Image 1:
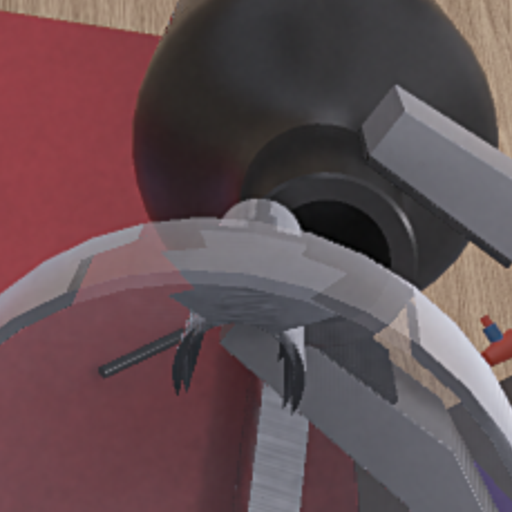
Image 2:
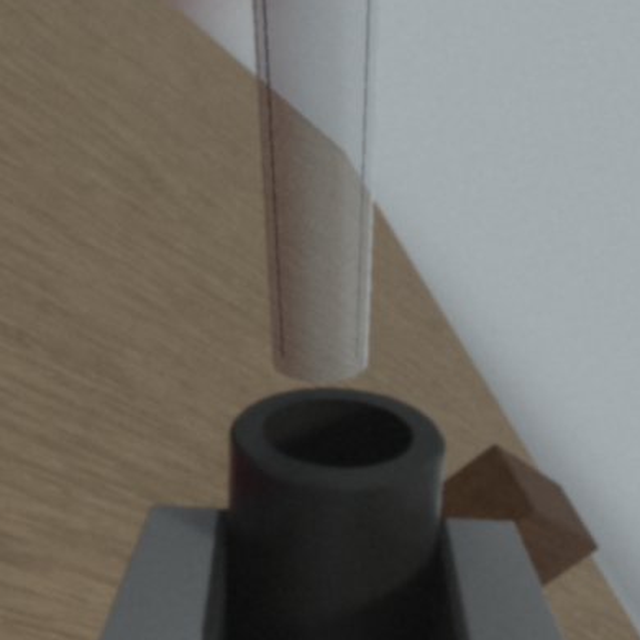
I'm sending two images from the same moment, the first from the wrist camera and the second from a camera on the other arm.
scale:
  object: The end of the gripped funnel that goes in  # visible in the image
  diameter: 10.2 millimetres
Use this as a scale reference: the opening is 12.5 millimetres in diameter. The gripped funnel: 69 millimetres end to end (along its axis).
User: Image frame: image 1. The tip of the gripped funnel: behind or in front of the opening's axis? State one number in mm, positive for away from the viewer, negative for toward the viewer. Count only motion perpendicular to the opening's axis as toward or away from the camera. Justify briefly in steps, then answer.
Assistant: Image 1: tip at (259, 239), opening at (326, 261)
Image 2: tip at (319, 362), opening at (337, 431)
Let g be the gap along the axis, d the offset away from image 1's camera, and s the offset to the right in image 1
s ≈ -6.4 mm
In image 1 it looks -2.8 mm out along the axis: 0.27 g + 0.96 d + 0.07 s = -2.8
In image 2 it looks 5.8 mm out along the axis: 0.89 g - 0.31 d - 0.33 s = 5.8
Solving: g = 3.0 mm, d = -3.3 mm
So: -3.3
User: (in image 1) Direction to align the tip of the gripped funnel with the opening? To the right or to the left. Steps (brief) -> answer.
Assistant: Tip at (259, 239), opening at (326, 261)
Gap along the axis ≈ 3.0 mm
Pushed straight in, it lands at (259, 231)
Its miss has a component of 65.5 px to the left
Scale that way ≈ 10.26 px/mm
Offset = 65.5 / 10.26 = 6.4 mm
So: right
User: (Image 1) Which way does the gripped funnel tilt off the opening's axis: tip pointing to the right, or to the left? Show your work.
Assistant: Tip at (259, 239)
50 mm back along its center line: (225, 459)
If it were straight, that would be at (253, 430)
The difference has a component of 29.4 px to the left
At about 14.79 px/mm, that's 29.4 / 14.79 = 2.0 mm
Its back end leans asin(2.0 / 50) = 2° that way, so its tip points to the right
So: right
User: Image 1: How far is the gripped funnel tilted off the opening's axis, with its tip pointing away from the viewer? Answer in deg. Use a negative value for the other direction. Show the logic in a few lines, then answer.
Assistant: Tip at (259, 239)
50 mm back along its center line: (225, 459)
If it were straight, that would be at (253, 430)
The difference has a component of 29.6 px away from the viewer
At about 14.05 px/mm, that's 29.6 / 14.05 = 2.1 mm
Its back end leans asin(2.1 / 50) = 2° that way, so its tip points toward the viewer
So: -2
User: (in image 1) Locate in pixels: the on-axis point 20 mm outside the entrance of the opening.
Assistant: (333, 324)
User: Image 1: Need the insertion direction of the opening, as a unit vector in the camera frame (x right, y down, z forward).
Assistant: [0.11, -0.16, 0.98]
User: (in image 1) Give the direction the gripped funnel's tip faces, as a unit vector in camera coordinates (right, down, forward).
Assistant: [0.14, -0.20, 0.97]
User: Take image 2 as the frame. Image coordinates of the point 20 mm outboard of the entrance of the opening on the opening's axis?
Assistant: (351, 197)
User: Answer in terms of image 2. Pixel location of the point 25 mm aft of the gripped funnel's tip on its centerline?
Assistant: (317, 74)
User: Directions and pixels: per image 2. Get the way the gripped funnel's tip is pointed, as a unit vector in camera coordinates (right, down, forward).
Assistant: [0.03, 0.93, 0.36]
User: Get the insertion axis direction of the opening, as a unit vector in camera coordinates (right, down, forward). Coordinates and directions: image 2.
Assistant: [-0.03, 0.93, 0.37]
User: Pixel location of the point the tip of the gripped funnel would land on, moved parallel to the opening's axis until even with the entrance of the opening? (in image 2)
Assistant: (318, 393)
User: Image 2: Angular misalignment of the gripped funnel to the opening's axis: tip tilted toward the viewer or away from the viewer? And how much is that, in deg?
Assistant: 0 degrees
